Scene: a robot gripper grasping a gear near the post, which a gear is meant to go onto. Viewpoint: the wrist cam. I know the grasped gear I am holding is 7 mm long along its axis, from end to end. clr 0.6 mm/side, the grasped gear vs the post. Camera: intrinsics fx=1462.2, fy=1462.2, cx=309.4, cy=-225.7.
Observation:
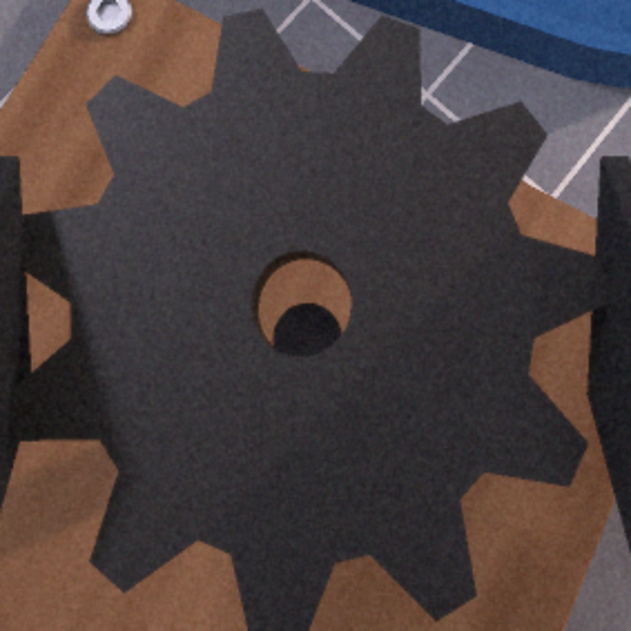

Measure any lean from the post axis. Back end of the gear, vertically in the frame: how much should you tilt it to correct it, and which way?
5°, up

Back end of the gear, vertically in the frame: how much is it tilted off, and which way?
5°, down
